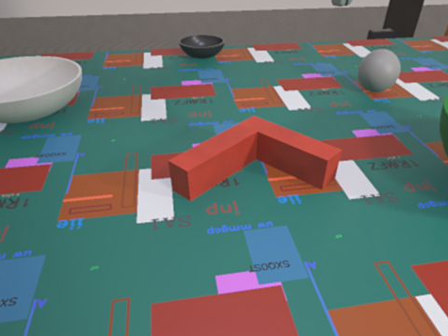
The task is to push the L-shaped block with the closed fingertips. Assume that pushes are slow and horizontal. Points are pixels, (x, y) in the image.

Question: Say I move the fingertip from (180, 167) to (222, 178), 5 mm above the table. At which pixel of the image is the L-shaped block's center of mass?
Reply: (253, 154)

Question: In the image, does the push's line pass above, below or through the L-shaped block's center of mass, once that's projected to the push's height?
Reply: Below it

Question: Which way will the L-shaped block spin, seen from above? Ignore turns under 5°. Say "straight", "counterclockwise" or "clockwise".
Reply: counterclockwise
